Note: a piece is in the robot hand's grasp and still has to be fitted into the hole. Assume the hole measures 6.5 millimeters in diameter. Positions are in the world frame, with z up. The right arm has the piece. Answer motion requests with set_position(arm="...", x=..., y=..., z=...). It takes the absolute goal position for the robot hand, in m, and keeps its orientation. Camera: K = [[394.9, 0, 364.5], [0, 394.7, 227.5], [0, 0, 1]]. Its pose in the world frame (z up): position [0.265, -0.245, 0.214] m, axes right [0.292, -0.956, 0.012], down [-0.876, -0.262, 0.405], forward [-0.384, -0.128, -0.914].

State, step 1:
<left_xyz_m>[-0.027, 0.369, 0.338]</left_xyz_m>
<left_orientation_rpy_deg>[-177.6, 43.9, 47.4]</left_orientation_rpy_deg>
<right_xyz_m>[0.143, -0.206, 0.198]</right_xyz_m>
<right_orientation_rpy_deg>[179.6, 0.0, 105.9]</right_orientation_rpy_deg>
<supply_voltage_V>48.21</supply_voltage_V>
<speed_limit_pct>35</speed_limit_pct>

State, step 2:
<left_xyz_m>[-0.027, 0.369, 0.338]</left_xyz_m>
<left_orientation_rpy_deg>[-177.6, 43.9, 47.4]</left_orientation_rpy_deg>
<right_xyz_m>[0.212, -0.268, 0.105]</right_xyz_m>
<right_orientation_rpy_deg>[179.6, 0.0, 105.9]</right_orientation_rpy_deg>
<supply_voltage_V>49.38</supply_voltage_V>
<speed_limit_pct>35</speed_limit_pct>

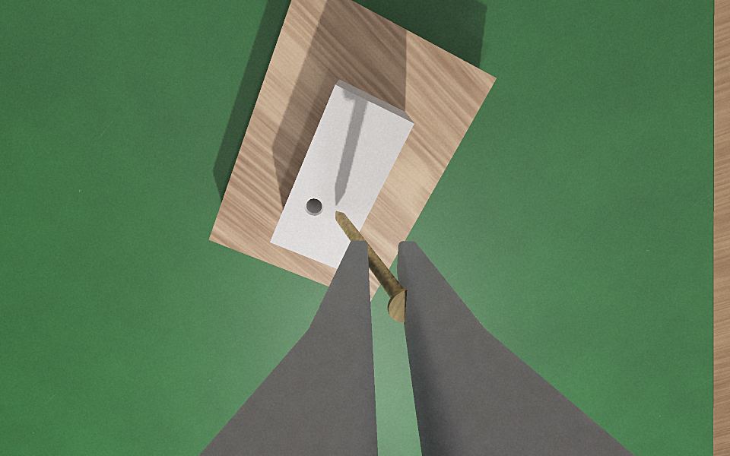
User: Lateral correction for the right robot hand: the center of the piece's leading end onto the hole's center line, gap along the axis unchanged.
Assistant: set_position(arm="right", x=0.211, y=-0.259, z=0.105)

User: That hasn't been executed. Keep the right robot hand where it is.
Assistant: set_position(arm="right", x=0.212, y=-0.268, z=0.105)

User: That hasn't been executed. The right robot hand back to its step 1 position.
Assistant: set_position(arm="right", x=0.143, y=-0.206, z=0.198)
